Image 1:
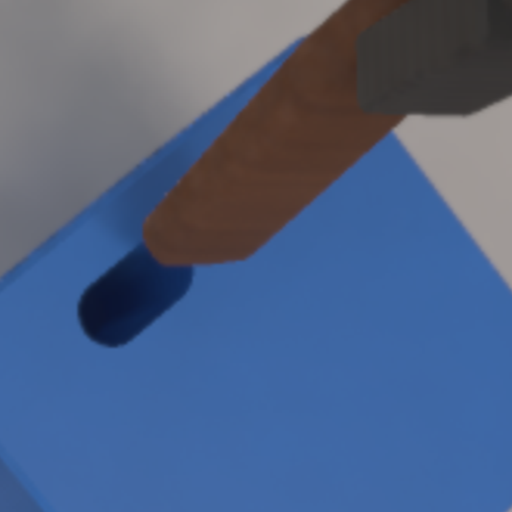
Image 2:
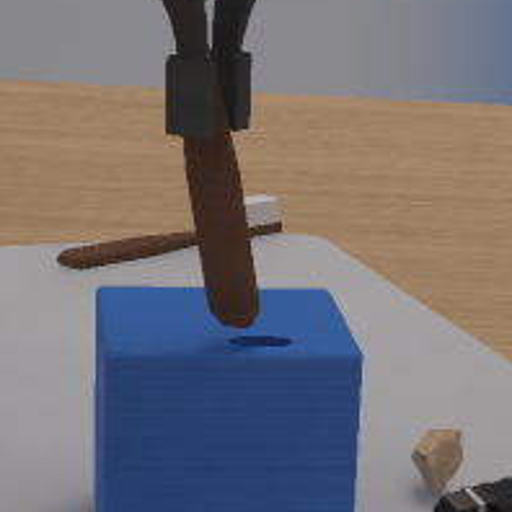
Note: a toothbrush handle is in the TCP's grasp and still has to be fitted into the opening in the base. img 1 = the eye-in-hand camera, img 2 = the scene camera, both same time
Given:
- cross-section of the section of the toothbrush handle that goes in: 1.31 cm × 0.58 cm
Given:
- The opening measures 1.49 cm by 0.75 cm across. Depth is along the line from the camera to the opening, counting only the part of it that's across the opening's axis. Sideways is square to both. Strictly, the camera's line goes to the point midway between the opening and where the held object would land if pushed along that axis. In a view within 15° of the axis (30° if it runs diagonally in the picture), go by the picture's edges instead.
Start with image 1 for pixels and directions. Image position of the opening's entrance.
(136, 291)

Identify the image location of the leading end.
(186, 250)

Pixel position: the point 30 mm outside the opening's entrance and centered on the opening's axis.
(239, 239)

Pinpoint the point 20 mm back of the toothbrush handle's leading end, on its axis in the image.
(268, 167)

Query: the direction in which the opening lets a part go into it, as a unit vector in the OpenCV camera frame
[-0.22, 0.03, 0.98]

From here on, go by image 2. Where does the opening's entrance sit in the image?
(260, 341)

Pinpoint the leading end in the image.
(236, 324)

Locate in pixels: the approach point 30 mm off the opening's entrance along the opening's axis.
(265, 215)

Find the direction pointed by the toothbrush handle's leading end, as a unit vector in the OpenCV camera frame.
[0.09, 0.86, 0.50]

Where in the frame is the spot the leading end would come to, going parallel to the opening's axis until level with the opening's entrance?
(236, 341)

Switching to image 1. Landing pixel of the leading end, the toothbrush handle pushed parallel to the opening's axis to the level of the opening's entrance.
(173, 257)

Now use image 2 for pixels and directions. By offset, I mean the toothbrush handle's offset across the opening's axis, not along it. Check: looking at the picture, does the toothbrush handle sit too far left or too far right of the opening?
Too far left

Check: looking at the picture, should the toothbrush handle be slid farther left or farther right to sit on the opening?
Farther right

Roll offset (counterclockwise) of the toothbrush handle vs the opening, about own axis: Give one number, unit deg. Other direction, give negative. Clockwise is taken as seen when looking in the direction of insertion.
-36

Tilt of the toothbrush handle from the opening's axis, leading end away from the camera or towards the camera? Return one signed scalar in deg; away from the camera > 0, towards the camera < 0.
9

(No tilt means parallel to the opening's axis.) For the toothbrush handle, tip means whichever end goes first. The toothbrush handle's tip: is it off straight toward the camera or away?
Away, by 9°.

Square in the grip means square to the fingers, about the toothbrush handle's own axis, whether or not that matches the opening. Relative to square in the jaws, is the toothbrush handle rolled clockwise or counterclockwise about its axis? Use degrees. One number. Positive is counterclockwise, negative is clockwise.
2

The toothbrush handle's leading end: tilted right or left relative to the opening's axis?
right

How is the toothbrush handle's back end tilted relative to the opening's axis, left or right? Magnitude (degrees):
10° left

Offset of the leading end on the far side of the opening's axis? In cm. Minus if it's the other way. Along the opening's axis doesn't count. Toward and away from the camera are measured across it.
-0.10

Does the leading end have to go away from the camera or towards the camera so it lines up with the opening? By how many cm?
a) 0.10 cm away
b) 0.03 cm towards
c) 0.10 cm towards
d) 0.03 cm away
a
